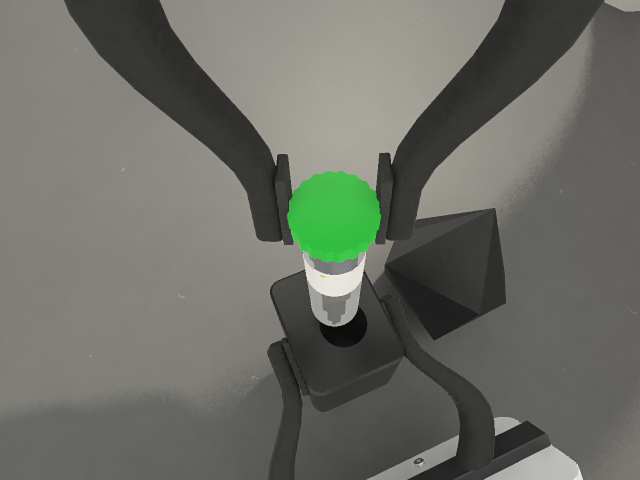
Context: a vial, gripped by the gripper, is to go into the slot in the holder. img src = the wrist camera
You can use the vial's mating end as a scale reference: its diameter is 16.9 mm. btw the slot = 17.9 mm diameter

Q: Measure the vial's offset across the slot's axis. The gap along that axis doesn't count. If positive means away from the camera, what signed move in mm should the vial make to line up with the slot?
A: -4.7 mm
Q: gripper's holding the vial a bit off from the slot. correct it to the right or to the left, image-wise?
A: to the right
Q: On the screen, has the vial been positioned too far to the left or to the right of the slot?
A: It has been positioned too far to the left.
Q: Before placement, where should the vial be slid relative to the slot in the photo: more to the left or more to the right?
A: It should be slid more to the right.
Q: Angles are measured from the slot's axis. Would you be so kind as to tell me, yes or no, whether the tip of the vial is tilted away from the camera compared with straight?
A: Yes
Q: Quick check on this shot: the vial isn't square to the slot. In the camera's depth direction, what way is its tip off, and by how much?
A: Away from the camera, 2.0°
